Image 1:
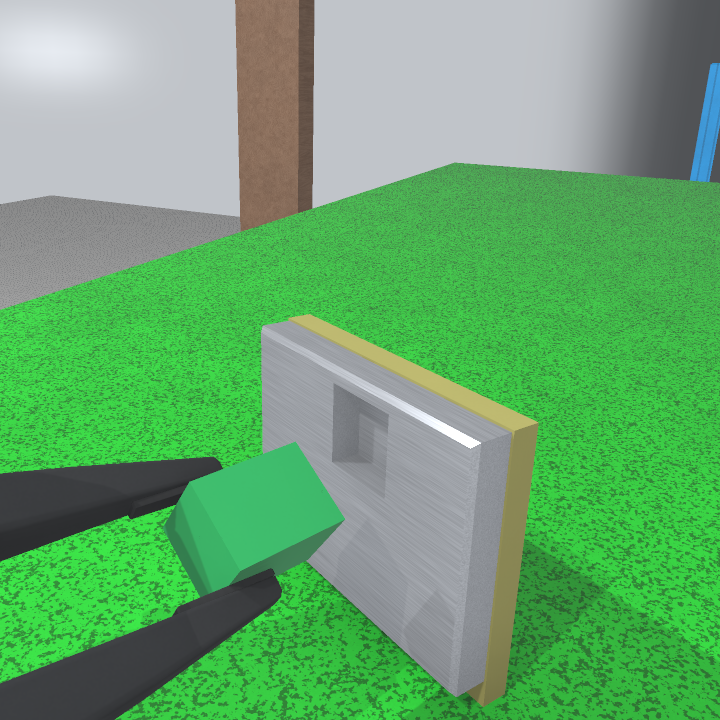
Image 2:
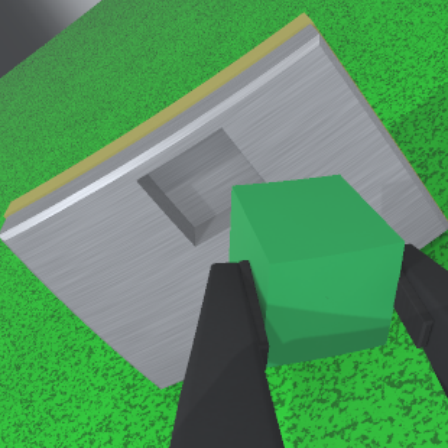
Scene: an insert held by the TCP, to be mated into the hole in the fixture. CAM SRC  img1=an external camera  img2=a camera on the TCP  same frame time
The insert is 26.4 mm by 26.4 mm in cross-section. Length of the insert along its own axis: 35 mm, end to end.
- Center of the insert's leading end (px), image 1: (301, 501)
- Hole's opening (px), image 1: (358, 439)
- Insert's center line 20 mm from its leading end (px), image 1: (245, 526)
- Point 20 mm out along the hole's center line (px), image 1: (307, 455)
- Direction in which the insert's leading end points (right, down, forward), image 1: [0.72, -0.22, 0.66]
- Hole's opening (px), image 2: (208, 190)
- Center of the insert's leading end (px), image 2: (284, 228)
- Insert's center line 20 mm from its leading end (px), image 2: (309, 270)
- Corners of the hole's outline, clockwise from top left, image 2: (136, 180), (221, 127), (278, 197), (195, 246)
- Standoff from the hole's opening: 33.4 mm
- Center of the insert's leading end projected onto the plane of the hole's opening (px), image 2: (265, 167)
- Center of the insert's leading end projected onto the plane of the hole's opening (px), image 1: (391, 471)
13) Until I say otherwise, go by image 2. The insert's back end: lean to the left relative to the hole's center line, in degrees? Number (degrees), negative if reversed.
-7
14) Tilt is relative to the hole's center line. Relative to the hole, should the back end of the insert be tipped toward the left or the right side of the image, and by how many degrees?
Toward the left side, 7 degrees
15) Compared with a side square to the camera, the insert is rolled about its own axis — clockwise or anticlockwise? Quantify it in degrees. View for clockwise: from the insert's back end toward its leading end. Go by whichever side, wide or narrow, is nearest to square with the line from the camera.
28° clockwise
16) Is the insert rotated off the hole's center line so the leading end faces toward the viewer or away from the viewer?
Away
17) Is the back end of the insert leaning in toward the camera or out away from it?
toward
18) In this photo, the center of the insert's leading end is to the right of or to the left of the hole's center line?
Right
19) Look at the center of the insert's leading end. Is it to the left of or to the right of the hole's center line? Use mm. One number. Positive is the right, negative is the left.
17.7
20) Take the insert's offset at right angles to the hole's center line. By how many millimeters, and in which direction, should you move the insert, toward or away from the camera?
4.1 mm away from the camera
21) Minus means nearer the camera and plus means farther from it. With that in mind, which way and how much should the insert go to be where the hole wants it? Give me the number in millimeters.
+4.1 mm
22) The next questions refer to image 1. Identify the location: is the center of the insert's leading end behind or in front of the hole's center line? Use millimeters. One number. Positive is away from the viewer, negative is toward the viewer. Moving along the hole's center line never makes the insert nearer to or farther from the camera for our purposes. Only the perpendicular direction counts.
-12.8
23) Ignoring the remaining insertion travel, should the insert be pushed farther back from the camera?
Yes.
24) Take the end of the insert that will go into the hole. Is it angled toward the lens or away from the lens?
Away from the lens
